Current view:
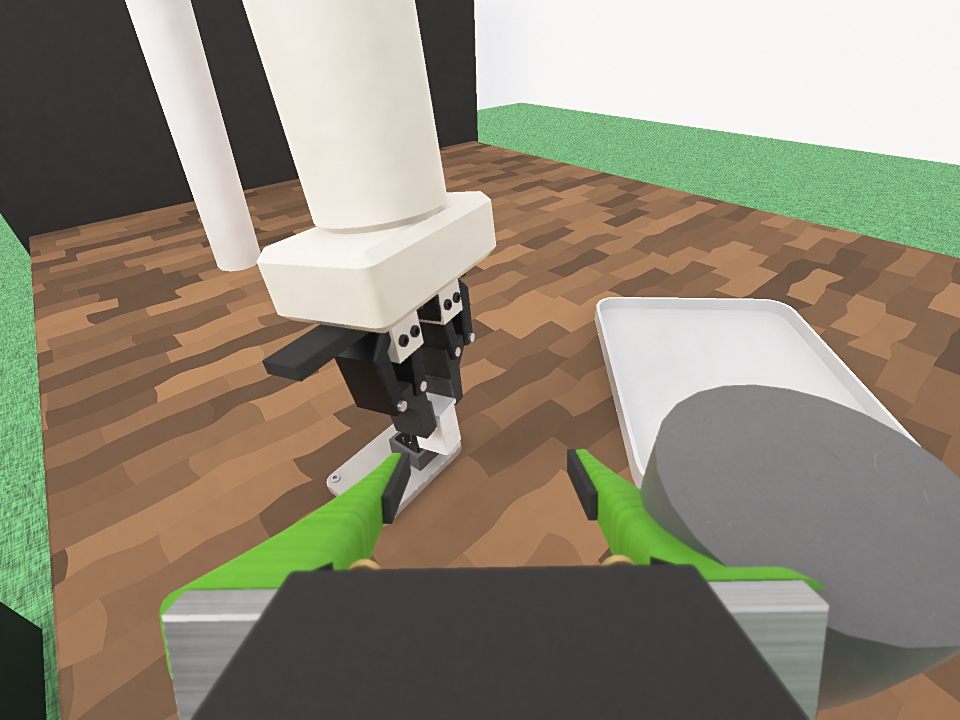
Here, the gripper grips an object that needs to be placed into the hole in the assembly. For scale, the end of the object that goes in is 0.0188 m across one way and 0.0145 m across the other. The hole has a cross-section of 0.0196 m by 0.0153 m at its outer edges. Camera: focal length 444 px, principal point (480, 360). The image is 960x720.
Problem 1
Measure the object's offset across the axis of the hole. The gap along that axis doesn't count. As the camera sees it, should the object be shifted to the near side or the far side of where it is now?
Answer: the far side
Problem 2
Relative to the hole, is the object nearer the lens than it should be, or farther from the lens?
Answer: Nearer
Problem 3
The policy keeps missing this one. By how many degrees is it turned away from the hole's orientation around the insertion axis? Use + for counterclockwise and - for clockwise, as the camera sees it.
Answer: 9°
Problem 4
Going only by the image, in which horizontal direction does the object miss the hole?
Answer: Rightward
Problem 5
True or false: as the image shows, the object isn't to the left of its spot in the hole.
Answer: True
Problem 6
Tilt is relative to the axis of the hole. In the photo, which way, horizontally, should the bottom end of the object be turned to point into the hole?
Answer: Left
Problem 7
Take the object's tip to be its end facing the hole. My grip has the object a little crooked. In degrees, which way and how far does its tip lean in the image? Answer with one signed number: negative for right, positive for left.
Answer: -5°
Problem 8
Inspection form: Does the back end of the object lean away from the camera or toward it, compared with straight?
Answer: The back end leans 8° away from the camera.
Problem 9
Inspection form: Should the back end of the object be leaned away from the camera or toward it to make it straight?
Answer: The back end should be leaned 8° toward the camera.
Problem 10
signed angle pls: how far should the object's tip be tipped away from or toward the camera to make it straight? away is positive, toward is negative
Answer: +8°
